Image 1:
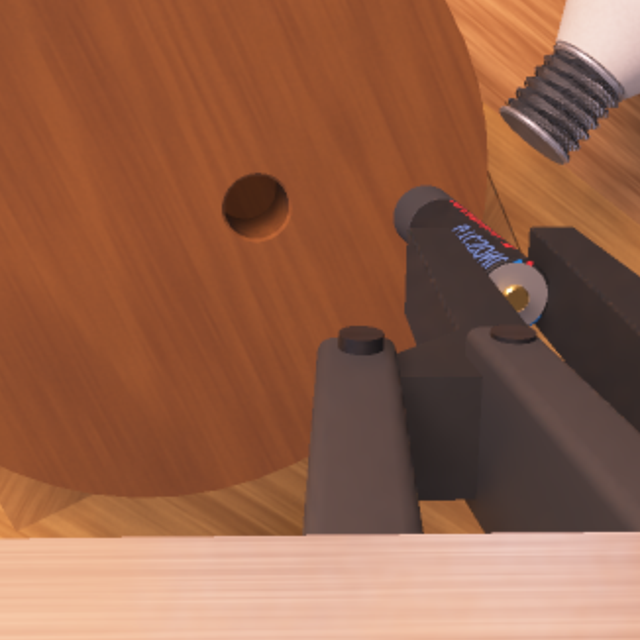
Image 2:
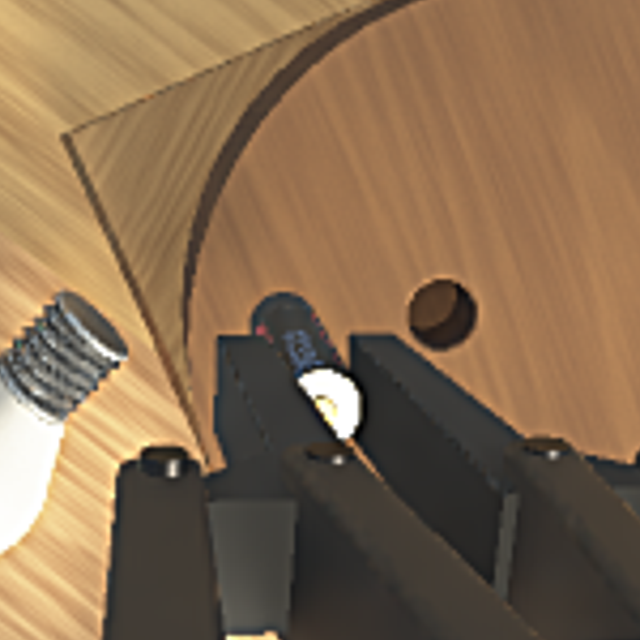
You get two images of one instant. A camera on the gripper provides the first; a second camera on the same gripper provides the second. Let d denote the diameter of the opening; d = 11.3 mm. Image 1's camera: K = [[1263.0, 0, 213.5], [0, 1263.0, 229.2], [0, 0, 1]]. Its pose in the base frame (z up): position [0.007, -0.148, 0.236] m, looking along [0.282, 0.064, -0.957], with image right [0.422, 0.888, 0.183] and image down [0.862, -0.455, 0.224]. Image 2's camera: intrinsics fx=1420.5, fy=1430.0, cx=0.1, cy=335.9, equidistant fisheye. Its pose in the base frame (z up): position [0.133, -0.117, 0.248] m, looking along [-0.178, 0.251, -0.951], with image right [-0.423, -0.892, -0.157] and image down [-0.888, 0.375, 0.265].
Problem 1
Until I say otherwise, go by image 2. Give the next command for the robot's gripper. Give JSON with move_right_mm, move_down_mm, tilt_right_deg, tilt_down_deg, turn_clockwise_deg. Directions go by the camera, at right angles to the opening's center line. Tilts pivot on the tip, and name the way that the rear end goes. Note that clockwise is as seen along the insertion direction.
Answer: {"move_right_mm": 26.7, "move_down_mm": -0.2, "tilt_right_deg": 0, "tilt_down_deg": 0, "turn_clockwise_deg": 0}
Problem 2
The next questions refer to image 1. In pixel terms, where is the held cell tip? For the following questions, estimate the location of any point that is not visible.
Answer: (423, 215)
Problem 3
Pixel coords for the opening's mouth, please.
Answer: (257, 207)
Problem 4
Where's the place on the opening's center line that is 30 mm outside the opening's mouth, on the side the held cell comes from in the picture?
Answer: (286, 256)
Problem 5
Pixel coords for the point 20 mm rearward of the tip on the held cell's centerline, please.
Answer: (459, 248)
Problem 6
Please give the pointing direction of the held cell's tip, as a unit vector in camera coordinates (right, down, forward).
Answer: [-0.11, -0.26, 0.96]
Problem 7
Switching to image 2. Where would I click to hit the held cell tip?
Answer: (283, 325)
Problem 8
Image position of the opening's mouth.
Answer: (441, 314)
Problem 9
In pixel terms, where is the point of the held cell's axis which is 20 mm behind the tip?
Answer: (298, 359)
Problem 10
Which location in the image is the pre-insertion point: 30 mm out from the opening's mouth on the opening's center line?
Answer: (487, 362)
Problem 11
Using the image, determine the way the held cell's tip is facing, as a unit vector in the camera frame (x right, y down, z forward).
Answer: [0.09, -0.24, 0.97]
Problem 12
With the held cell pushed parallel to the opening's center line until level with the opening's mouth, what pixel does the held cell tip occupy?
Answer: (276, 312)
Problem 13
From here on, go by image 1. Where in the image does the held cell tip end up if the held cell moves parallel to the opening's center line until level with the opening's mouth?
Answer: (408, 202)
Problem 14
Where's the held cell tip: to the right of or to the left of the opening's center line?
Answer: right
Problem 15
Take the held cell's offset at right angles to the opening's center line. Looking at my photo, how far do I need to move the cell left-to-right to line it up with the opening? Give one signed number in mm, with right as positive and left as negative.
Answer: -26.7 mm
